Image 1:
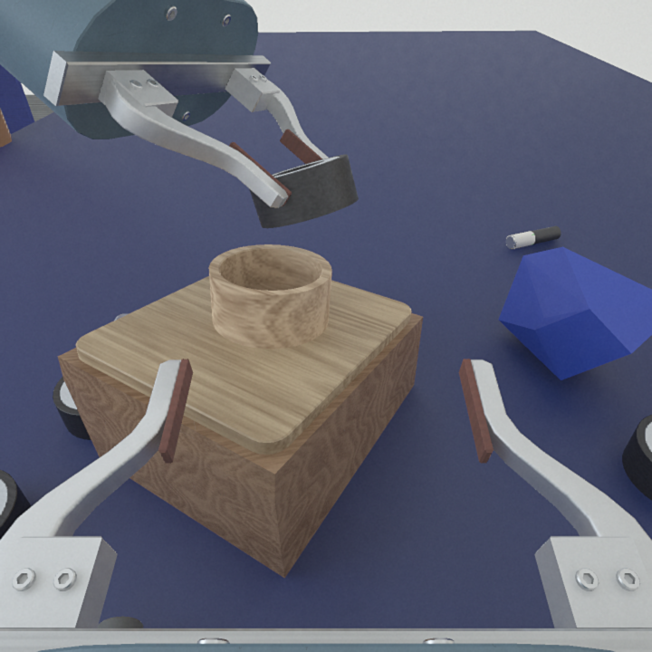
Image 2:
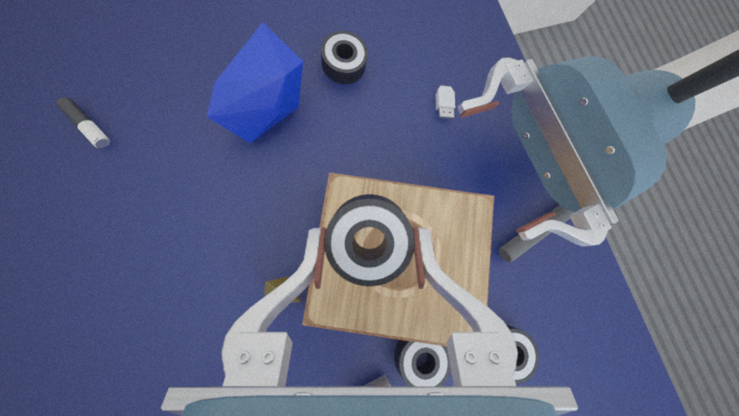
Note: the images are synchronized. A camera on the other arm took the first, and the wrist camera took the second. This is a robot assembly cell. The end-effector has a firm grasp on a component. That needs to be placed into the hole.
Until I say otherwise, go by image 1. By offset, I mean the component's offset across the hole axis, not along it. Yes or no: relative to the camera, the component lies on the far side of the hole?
Yes
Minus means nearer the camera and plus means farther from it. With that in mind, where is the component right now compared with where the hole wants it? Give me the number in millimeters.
+11.0 mm
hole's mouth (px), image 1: (271,267)
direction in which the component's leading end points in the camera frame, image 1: [0.27, 0.90, 0.35]
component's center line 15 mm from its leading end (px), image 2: (369,242)
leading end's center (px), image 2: (369,234)
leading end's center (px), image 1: (309,212)
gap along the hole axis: 20.1 mm
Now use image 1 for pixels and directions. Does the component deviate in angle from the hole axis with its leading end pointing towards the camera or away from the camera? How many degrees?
towards, 10°
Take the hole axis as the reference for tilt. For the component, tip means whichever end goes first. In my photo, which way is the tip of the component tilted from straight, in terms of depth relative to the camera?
Toward the camera
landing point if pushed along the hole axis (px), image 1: (307,257)
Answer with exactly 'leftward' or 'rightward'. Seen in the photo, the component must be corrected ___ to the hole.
leftward
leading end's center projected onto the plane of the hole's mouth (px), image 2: (368,237)
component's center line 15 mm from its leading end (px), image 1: (299,175)
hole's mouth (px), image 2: (397,252)
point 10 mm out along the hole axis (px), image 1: (271,244)
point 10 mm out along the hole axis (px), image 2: (399,251)
